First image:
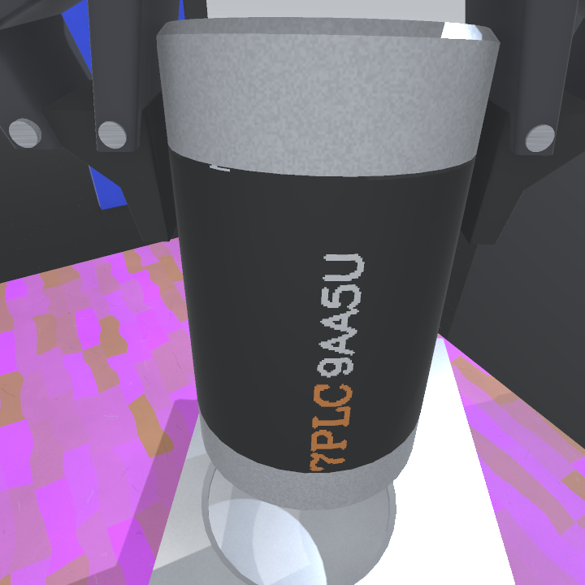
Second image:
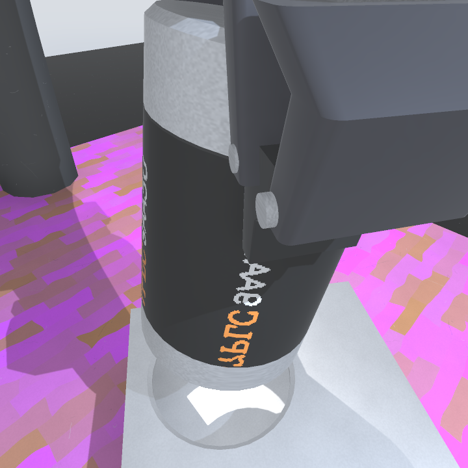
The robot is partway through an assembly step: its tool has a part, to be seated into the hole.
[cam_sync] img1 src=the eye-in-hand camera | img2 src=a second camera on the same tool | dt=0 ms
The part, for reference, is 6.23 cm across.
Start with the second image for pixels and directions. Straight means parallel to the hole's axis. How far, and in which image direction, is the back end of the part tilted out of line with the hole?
8° to the right
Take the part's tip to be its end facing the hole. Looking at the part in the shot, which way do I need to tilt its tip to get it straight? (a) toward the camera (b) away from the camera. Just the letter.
b
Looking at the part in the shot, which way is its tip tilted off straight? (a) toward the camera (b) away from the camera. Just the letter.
a
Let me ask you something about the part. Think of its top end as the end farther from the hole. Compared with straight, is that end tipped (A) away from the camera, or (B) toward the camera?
A
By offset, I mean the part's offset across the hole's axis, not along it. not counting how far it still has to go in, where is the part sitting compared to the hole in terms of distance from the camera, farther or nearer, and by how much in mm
nearer, 1.2 mm
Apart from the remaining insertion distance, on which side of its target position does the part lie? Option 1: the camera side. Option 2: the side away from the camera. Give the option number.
1
